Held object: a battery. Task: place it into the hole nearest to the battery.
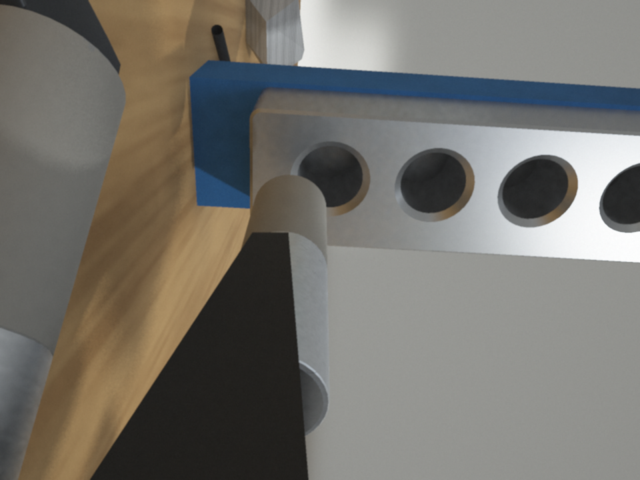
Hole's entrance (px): [330, 180]
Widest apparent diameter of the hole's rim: 66 px
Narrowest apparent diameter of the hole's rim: 62 px
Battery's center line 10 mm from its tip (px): [287, 226]
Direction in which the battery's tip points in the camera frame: [0.00, -0.48, 0.88]
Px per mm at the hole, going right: 3.5
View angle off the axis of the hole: 22°
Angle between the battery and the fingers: 0°
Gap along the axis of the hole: 20.3 mm
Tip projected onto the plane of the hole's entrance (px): [294, 178]
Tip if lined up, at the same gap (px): [331, 210]
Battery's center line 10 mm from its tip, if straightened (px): [287, 226]
